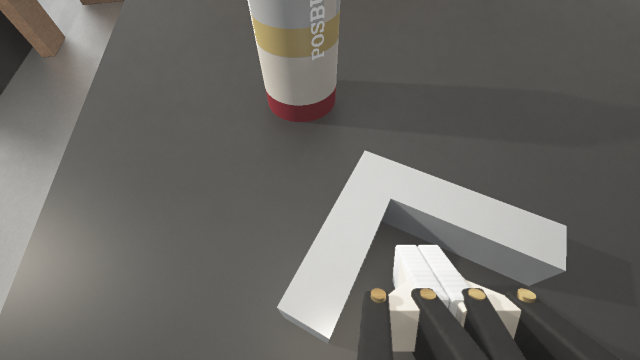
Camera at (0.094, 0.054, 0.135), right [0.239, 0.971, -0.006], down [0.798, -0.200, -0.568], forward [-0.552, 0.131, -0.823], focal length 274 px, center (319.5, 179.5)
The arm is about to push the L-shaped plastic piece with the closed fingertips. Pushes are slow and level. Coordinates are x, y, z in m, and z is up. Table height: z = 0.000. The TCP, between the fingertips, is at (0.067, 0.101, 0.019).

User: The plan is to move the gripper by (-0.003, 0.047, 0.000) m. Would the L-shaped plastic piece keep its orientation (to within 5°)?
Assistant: No.

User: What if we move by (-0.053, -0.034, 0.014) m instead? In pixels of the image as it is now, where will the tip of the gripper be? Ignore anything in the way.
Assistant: (309, 164)
